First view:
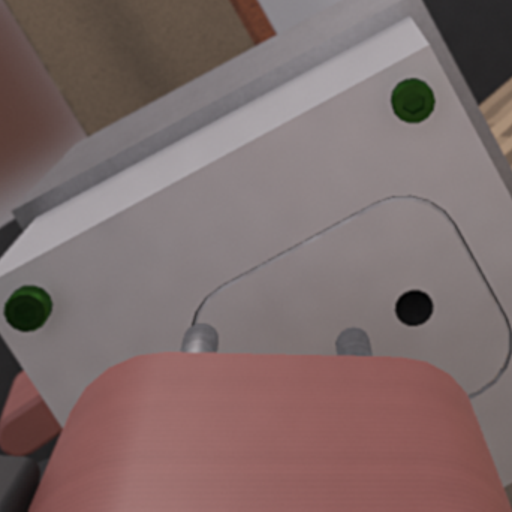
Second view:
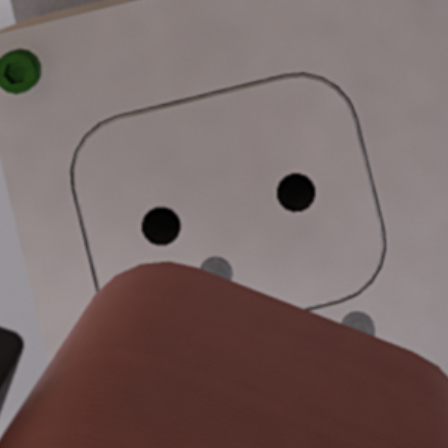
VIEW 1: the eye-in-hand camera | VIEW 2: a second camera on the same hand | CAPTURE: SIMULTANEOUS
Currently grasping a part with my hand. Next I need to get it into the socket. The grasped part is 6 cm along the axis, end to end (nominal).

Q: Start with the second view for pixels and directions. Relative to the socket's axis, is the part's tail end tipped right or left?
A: Left
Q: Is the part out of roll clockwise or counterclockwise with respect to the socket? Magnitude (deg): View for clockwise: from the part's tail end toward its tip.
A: Clockwise, 34°
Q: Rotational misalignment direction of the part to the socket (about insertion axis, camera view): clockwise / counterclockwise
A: clockwise
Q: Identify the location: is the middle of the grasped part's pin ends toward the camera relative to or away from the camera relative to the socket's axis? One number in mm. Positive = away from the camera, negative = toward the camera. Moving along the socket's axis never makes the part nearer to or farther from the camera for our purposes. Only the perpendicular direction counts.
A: 6.7
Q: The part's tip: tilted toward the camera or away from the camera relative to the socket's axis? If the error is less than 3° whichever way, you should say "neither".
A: neither
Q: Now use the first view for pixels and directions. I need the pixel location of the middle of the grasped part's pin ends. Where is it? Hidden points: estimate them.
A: (277, 339)
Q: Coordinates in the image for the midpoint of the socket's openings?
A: (354, 340)
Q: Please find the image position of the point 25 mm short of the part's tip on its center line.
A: (276, 493)
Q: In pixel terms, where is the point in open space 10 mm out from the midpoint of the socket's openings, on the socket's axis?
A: (357, 388)
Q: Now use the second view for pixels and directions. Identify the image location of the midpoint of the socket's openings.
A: (228, 209)
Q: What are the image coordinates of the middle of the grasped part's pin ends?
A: (286, 298)
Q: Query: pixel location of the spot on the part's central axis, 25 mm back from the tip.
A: (262, 442)
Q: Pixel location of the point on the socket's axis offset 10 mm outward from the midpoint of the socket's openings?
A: (219, 241)
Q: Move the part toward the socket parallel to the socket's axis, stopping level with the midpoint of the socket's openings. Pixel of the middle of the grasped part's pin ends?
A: (288, 268)
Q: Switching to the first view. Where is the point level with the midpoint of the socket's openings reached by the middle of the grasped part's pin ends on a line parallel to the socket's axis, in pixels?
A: (281, 304)
